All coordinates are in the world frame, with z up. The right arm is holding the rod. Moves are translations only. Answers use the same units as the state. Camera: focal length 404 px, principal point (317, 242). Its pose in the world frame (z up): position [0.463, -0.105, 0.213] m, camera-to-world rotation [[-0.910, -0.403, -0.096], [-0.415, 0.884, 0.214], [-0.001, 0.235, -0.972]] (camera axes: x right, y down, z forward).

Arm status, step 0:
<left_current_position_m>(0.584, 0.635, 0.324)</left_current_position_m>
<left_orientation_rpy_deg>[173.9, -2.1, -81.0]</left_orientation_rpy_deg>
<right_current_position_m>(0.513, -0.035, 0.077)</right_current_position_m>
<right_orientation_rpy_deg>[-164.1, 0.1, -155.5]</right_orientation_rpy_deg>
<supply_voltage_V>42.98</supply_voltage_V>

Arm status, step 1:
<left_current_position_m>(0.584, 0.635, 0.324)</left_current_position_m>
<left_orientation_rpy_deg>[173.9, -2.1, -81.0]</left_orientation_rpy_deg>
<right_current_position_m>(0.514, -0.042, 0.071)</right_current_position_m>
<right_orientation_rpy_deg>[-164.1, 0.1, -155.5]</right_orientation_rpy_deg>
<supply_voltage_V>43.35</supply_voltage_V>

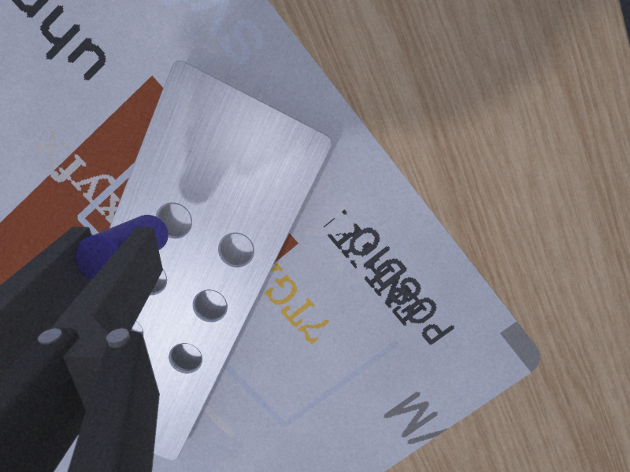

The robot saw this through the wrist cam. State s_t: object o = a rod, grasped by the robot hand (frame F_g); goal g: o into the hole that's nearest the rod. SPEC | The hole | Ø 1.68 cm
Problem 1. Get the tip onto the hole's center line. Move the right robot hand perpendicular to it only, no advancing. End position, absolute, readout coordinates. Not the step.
(0.514, -0.042, 0.071)

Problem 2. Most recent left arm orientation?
[173.9, -2.1, -81.0]

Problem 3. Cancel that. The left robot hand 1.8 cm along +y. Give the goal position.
(0.584, 0.653, 0.324)

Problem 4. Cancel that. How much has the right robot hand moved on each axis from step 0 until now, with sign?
(0.001, -0.007, -0.006)
